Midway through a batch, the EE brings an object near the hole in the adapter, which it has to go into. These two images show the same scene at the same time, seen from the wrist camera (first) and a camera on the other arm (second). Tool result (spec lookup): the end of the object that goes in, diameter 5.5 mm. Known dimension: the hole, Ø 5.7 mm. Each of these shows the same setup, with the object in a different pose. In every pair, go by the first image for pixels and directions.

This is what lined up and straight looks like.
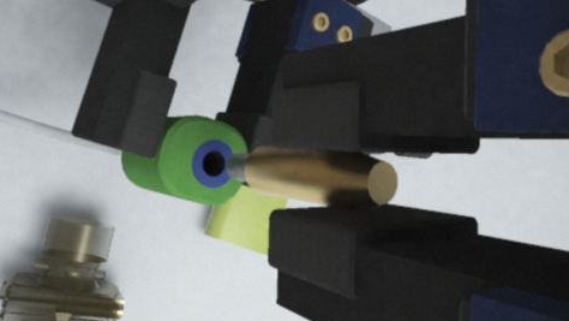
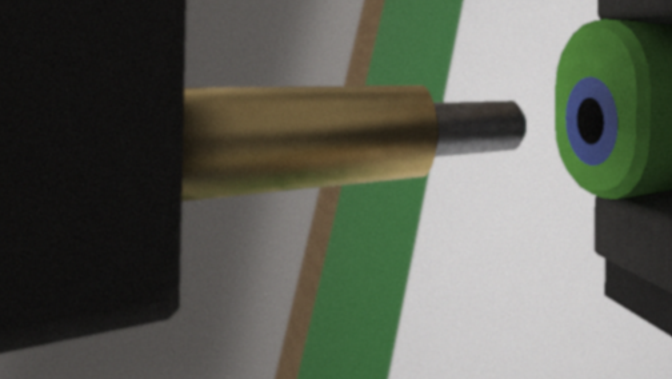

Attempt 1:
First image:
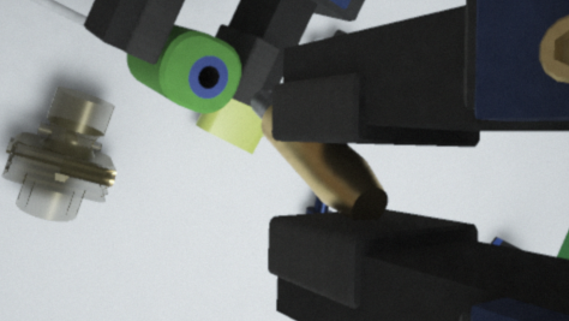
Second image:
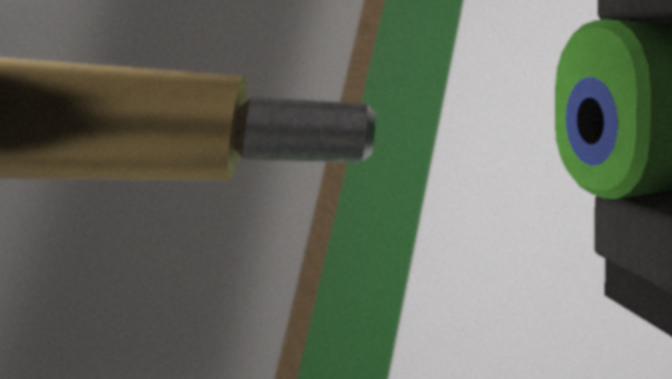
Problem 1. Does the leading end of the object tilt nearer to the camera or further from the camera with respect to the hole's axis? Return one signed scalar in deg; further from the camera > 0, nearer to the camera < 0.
5.0
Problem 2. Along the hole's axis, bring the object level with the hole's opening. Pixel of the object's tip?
[208, 77]
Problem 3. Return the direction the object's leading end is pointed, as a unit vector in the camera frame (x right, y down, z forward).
[-0.38, -0.40, 0.83]

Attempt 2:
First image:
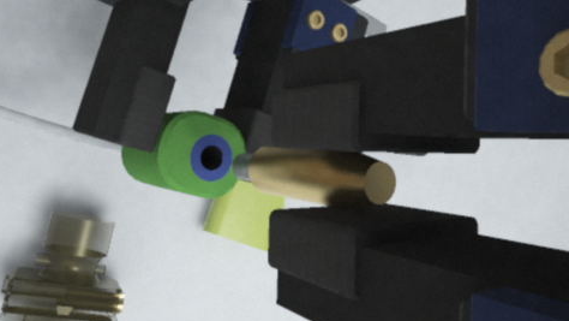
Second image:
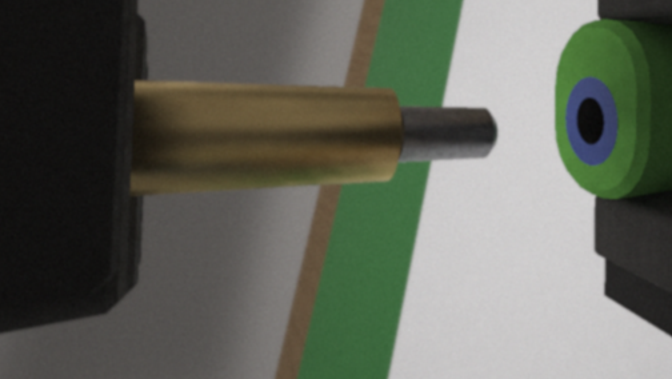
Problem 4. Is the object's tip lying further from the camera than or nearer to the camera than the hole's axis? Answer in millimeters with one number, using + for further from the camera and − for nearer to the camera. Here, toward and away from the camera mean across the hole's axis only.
1
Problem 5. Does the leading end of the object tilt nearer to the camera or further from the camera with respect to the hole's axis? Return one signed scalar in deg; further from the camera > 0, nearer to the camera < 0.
2.6
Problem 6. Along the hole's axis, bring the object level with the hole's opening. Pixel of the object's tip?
[213, 162]
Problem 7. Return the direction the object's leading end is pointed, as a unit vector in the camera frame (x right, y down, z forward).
[-0.52, 0.01, 0.86]
